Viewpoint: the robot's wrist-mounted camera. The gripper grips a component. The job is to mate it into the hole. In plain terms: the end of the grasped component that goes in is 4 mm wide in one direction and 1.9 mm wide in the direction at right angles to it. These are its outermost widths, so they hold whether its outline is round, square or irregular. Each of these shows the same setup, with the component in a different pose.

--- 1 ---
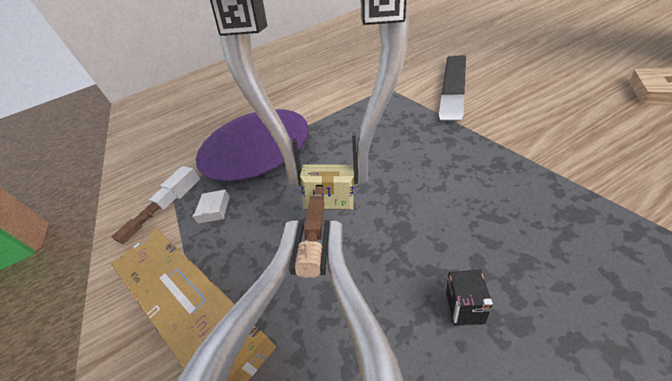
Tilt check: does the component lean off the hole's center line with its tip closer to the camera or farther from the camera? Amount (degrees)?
0°

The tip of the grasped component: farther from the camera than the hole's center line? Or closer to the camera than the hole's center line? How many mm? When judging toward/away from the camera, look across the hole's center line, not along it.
0.0 mm

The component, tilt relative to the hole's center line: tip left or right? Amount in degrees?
0°

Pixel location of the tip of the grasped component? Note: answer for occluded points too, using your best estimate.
(319, 187)

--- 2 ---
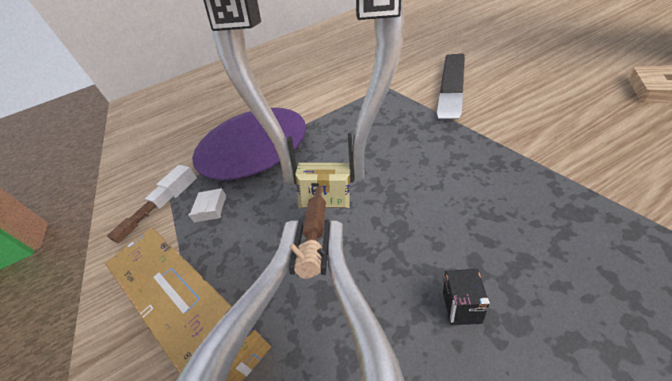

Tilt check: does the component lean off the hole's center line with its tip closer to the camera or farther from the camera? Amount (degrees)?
0°

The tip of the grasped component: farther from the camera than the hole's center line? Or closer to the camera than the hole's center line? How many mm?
farther, 1.4 mm

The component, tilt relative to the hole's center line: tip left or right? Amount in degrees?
0°

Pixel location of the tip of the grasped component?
(319, 187)

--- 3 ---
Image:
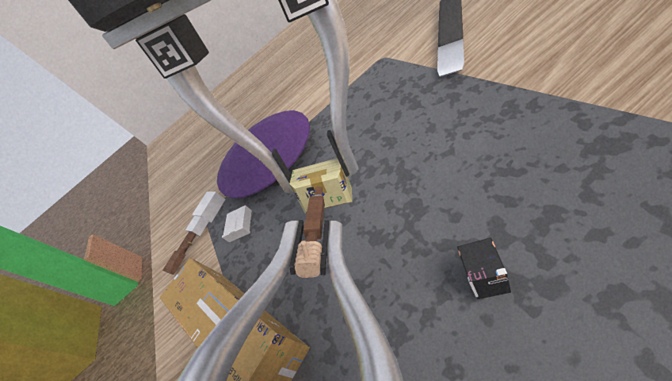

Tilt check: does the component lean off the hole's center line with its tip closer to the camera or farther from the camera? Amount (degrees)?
farther, 4°

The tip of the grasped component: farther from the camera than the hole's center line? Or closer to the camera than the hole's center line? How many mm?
closer, 1.6 mm

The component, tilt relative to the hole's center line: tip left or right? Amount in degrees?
right, 1°

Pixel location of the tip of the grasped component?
(319, 187)

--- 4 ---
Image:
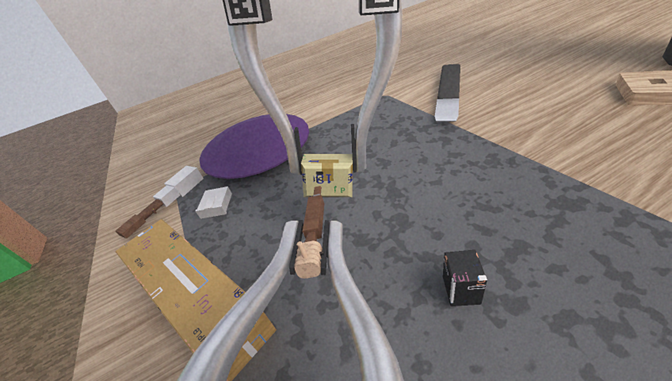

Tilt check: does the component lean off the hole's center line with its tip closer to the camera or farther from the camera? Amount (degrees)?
closer, 3°

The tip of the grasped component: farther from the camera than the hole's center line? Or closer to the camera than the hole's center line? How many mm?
farther, 3.2 mm

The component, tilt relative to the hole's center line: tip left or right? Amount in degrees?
left, 1°

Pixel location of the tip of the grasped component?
(317, 187)

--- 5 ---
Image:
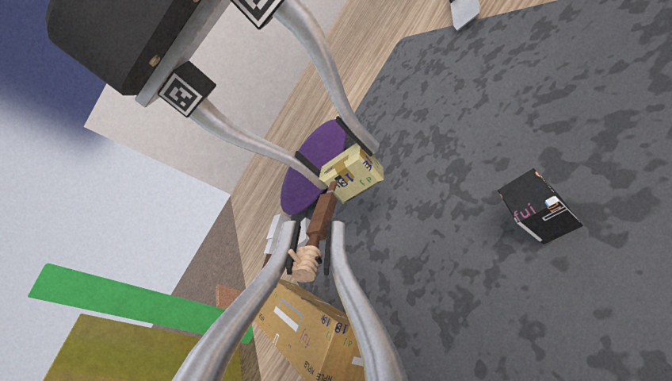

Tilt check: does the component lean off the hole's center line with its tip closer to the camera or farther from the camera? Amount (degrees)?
closer, 6°

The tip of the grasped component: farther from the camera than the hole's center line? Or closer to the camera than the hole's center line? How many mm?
closer, 1.9 mm

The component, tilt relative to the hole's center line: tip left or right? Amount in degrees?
right, 6°

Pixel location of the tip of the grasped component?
(333, 182)

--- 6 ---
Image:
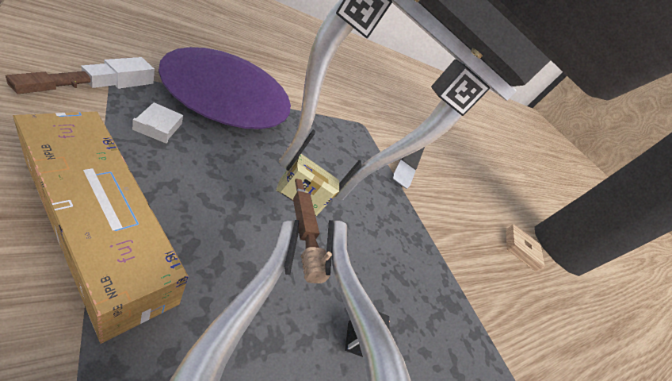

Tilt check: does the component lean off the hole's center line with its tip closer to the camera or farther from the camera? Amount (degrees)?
closer, 9°

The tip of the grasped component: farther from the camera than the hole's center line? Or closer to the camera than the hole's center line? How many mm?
closer, 4.7 mm

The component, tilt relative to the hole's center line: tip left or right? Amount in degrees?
left, 16°

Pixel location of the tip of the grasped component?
(298, 180)

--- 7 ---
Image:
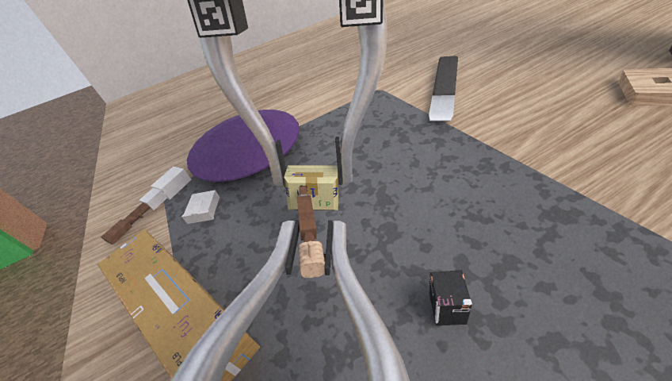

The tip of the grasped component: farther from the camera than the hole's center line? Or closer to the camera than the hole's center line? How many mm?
closer, 1.1 mm

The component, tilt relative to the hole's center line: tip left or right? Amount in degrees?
left, 11°

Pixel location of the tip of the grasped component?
(302, 187)

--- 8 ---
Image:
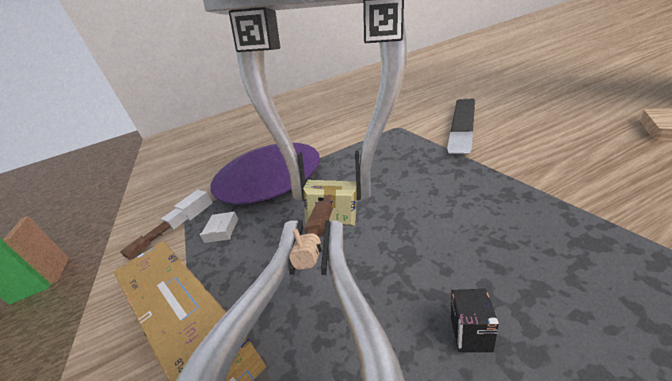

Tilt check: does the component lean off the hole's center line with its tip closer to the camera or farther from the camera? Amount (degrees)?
closer, 1°

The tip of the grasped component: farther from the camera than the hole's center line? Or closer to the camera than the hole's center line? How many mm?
closer, 3.2 mm

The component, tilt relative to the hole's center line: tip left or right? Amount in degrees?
right, 3°

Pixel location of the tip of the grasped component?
(328, 196)
